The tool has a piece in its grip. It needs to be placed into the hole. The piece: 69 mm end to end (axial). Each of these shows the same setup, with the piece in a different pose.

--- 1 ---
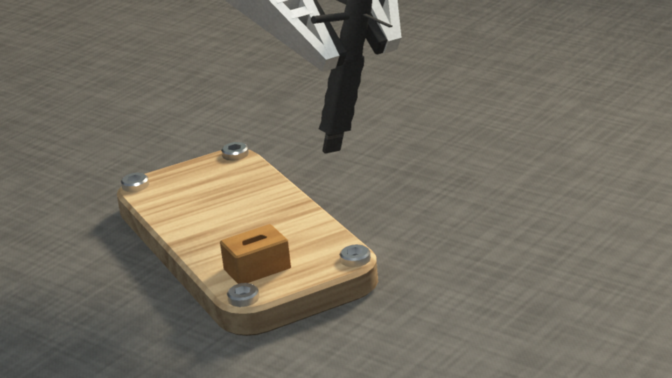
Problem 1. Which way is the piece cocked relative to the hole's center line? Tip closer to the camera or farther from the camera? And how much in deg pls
4.3° closer
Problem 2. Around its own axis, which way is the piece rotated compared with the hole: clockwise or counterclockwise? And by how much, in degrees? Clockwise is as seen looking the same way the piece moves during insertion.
17.6° counterclockwise
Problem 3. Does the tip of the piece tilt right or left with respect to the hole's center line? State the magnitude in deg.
15.9° left
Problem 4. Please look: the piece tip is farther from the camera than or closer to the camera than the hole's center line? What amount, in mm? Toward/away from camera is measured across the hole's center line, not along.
9.9 mm farther
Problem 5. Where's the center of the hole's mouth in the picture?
[253, 239]

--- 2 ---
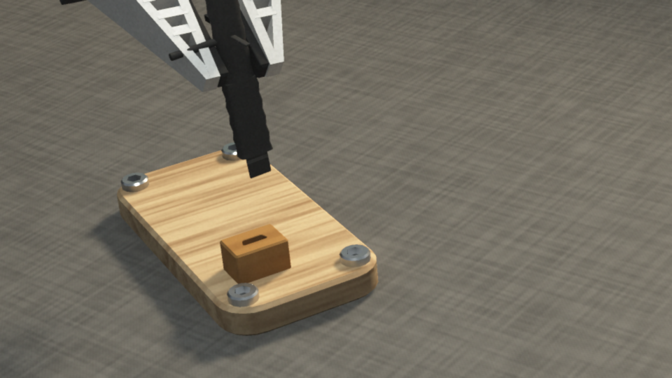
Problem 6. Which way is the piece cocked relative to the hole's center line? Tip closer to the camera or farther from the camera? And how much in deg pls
2.9° closer
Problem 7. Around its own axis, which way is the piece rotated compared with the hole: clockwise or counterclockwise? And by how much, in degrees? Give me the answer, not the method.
0.1° clockwise
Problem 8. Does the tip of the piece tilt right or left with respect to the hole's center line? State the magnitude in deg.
4.7° right
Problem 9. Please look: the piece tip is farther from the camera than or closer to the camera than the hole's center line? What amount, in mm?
1.2 mm farther
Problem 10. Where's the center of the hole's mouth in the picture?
[253, 239]

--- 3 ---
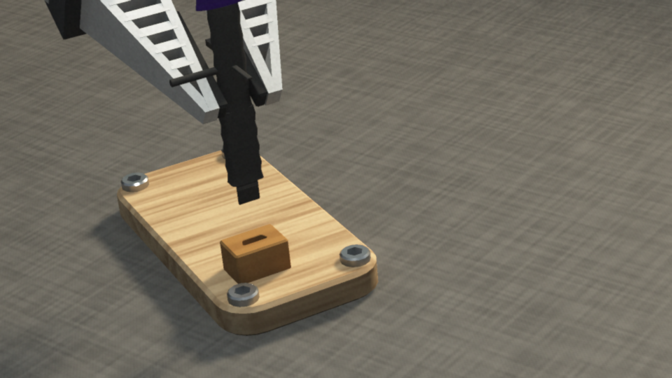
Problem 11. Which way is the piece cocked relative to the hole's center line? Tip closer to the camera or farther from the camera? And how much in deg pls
0.0°
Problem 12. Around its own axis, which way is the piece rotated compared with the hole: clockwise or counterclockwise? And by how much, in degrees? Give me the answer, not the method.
0.0°
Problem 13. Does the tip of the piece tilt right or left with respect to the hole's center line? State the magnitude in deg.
0.0°
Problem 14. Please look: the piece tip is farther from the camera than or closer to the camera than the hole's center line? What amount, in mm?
0.0 mm
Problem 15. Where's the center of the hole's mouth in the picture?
[253, 239]

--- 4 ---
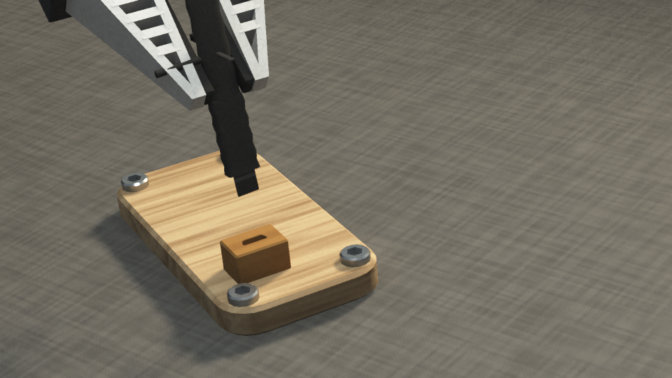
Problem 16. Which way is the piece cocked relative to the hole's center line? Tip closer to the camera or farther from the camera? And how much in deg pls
6.0° closer
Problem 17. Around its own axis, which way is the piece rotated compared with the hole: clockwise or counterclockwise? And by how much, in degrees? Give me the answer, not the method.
0.6° counterclockwise
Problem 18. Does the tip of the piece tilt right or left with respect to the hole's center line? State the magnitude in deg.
5.5° right
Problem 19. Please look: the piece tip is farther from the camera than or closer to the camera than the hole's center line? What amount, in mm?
0.2 mm closer
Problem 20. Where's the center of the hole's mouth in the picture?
[253, 239]

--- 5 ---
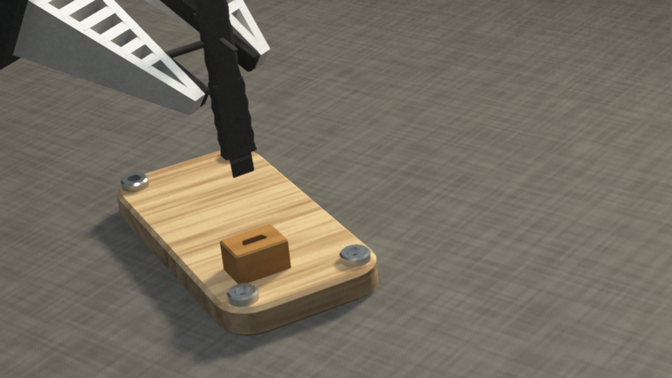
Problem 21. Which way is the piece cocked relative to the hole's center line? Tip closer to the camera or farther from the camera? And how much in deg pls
0.9° farther
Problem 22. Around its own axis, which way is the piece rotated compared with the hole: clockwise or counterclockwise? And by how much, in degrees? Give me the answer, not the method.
0.7° clockwise
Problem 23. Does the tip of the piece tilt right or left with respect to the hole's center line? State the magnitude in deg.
2.7° right
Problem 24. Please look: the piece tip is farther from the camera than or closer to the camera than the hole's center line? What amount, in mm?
1.2 mm farther
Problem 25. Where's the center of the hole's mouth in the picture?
[253, 239]

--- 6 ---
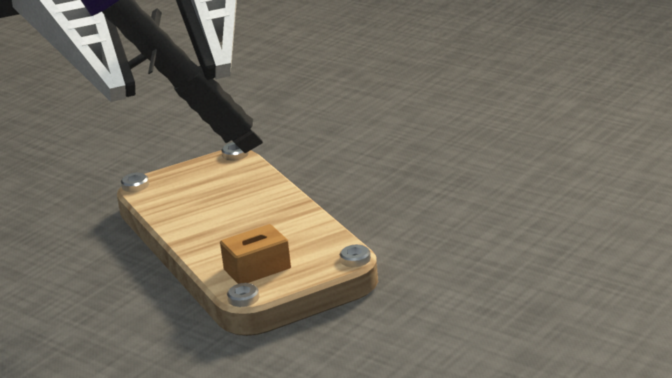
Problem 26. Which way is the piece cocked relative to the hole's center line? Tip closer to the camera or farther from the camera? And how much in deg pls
6.3° farther
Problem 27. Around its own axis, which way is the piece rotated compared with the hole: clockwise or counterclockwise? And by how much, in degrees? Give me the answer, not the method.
33.1° clockwise
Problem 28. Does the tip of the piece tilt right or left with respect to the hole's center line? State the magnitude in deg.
32.4° right
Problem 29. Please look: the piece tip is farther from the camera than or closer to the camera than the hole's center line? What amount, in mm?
3.4 mm farther
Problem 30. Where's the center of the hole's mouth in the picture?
[253, 239]

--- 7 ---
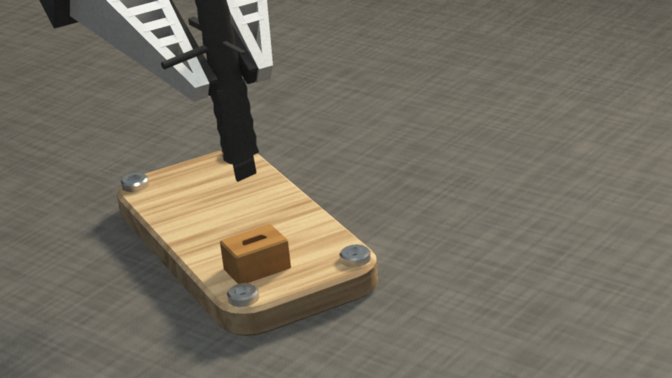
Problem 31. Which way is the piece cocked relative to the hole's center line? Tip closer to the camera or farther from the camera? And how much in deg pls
1.4° farther
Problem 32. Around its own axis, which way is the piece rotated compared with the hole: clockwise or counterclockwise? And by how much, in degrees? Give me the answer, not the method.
6.9° counterclockwise
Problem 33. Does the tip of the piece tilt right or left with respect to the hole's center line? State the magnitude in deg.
3.0° right
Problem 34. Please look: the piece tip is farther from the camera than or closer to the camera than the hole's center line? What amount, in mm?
0.0 mm
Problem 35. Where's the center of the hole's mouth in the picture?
[253, 239]

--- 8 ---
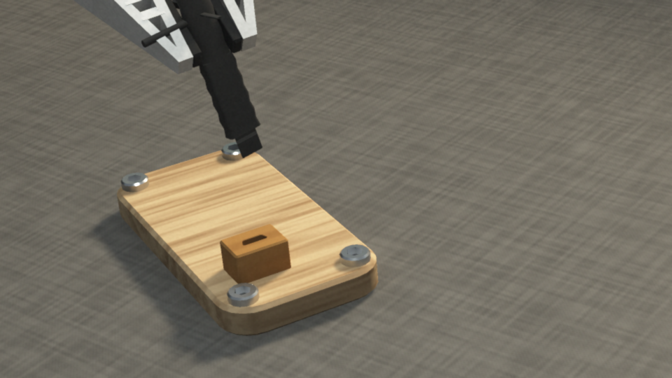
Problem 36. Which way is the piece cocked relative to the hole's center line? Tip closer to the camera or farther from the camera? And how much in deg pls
5.9° closer
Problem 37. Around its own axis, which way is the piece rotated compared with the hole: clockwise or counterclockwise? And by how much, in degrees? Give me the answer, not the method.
5.1° counterclockwise
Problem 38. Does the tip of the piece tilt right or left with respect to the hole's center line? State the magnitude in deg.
12.8° right
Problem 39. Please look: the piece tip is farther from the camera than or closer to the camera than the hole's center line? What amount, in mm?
1.0 mm closer
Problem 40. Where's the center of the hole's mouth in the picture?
[253, 239]
